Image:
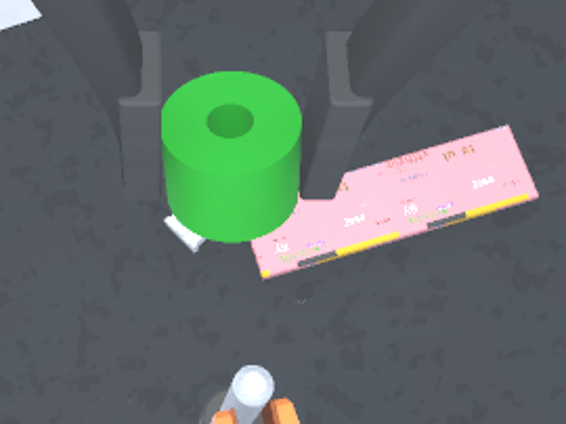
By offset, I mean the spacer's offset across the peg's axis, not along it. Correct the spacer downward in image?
Yes

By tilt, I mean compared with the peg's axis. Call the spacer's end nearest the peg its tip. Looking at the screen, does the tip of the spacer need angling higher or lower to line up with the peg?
Higher

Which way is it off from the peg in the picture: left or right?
Left

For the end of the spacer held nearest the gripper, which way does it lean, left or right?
left

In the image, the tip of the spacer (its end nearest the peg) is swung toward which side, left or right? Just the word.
right

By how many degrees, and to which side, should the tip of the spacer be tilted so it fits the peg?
5° to the left
